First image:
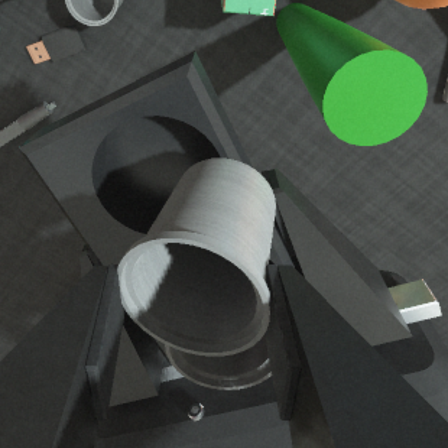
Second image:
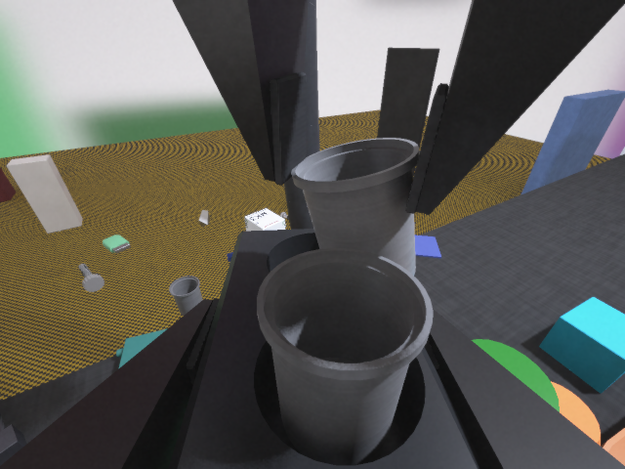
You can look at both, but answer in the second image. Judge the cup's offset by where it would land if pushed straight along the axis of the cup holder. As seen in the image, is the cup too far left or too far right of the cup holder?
Too far right

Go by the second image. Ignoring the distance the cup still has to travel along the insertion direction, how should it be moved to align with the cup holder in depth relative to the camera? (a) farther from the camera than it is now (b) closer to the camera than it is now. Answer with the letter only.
a

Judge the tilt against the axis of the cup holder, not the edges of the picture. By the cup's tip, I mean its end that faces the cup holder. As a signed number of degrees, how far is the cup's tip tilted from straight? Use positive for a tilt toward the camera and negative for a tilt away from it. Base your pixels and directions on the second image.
-2°

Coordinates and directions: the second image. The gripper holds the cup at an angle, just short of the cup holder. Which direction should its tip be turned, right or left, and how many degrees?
Left, 13 degrees

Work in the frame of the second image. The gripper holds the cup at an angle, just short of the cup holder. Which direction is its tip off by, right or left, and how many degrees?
Right, 13 degrees
